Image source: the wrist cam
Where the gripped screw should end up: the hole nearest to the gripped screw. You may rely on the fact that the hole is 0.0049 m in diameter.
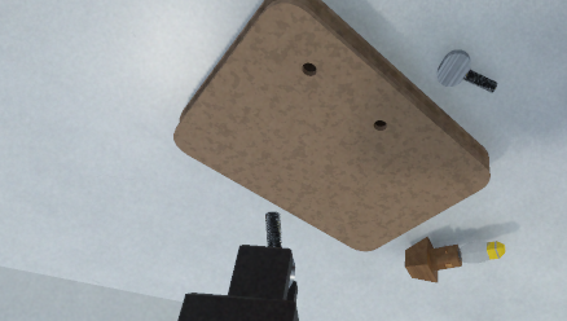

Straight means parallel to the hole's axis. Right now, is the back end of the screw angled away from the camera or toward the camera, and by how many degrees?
Away from the camera, 10 degrees
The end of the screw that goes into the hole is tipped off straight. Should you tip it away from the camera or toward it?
away
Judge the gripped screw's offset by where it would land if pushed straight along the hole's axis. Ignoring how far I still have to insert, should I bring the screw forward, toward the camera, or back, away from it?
I should bring it back.
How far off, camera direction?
1.1 mm too close to the camera.
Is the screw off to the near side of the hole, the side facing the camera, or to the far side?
near
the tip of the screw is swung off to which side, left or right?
left
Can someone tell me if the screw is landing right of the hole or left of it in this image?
It's landing left of it.
